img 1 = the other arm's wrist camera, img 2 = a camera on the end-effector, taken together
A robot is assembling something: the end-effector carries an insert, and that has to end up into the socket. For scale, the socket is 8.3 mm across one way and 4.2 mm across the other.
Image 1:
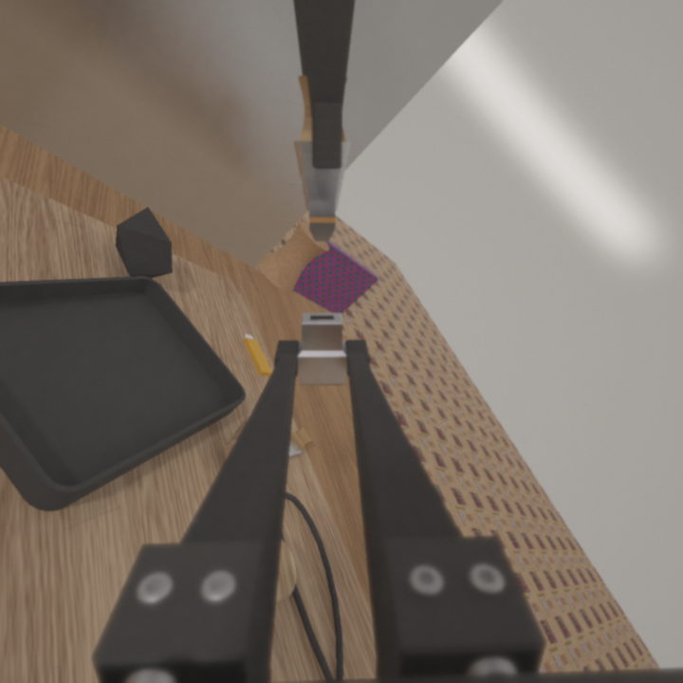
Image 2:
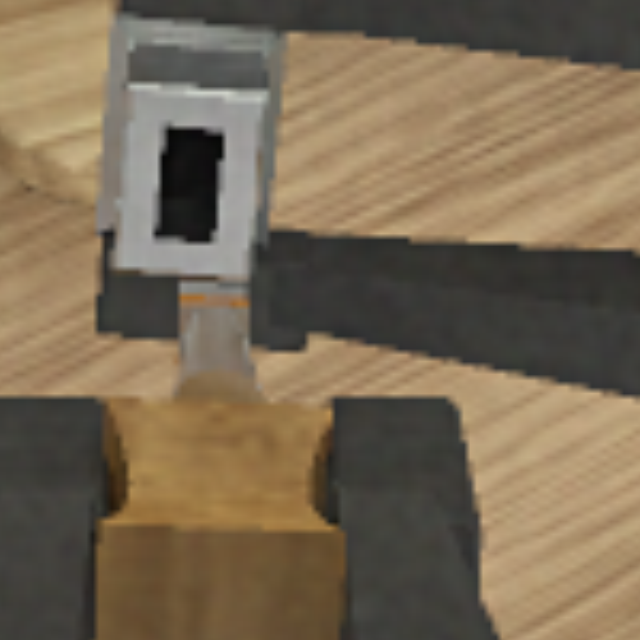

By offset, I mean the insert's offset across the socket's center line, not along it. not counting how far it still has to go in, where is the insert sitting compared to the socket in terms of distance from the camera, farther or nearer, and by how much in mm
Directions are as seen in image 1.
nearer, 1.4 mm
